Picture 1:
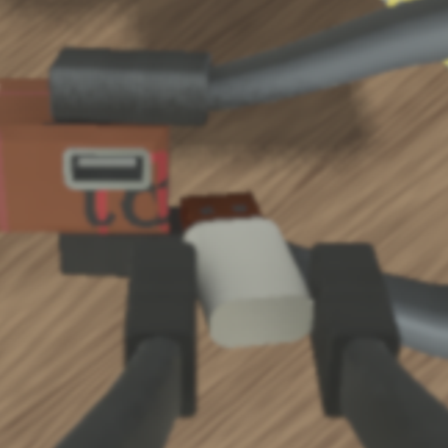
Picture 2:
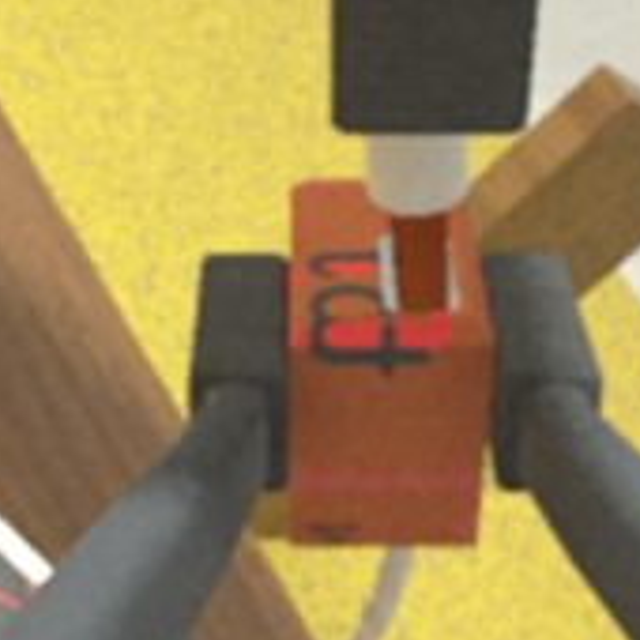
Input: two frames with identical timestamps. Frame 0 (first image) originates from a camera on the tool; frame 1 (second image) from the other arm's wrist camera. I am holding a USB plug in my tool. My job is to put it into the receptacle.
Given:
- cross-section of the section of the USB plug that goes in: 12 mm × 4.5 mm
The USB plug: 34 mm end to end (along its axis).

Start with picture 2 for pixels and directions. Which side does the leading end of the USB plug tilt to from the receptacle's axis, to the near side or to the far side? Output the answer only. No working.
Far side

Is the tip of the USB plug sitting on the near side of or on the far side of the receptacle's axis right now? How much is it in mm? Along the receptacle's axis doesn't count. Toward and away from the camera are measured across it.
Near side, 18.4 mm

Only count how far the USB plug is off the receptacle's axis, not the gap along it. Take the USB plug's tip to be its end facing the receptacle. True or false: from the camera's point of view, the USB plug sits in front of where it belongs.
True

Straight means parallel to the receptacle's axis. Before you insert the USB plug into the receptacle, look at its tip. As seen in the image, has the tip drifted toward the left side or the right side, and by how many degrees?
The right side, 3.9 degrees

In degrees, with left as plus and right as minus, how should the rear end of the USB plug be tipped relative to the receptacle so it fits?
-3.9°
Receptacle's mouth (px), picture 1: [107, 168]
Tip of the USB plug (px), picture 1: [216, 205]
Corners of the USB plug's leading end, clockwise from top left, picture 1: [180, 195], [252, 190], [251, 214], [179, 219]
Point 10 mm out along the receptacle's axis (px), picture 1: [103, 192]
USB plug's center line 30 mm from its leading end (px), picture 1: [256, 305]
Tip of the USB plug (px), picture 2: [419, 268]
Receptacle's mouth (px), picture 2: [417, 272]
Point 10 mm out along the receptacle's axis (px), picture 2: [421, 184]
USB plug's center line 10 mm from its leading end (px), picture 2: [415, 178]
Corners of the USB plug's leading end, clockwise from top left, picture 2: [390, 226], [440, 223], [450, 313], [397, 317]
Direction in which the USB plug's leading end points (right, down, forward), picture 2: [0.08, 0.72, 0.69]
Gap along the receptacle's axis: 11.6 mm
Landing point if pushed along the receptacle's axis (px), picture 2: [414, 377]
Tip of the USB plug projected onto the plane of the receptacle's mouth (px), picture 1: [214, 177]

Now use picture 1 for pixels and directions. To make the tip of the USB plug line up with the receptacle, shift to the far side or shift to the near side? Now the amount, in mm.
Near side, 0.4 mm

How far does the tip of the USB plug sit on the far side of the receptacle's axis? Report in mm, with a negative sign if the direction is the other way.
0.4
